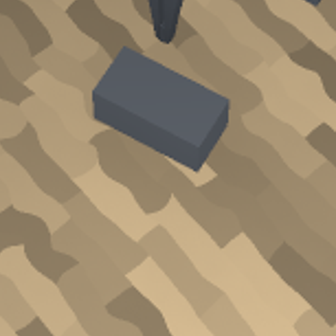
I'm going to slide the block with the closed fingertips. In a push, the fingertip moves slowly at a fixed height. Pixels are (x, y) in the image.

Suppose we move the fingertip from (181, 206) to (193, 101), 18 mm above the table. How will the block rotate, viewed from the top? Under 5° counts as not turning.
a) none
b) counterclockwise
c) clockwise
b
